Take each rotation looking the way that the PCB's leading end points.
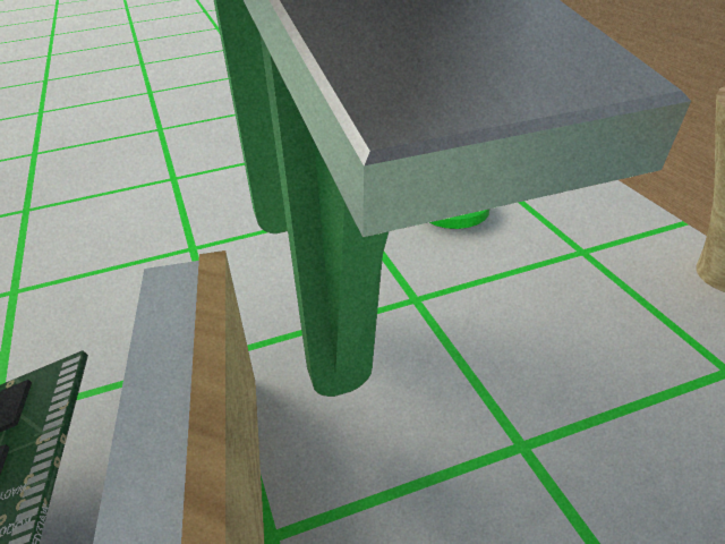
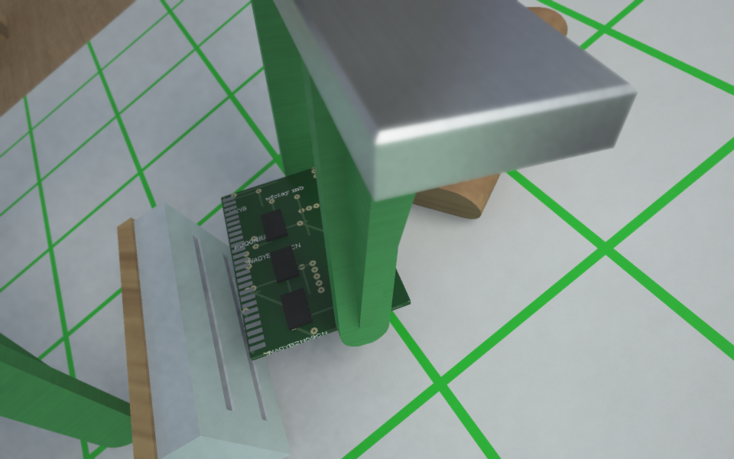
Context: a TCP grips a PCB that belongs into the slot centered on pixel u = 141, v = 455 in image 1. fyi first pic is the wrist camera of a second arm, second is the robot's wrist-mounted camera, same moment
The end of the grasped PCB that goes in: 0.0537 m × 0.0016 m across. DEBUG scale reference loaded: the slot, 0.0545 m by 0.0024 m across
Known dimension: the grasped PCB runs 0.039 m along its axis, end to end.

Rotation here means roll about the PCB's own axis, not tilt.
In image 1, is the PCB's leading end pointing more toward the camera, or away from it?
toward
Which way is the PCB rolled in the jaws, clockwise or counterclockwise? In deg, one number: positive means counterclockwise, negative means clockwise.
2
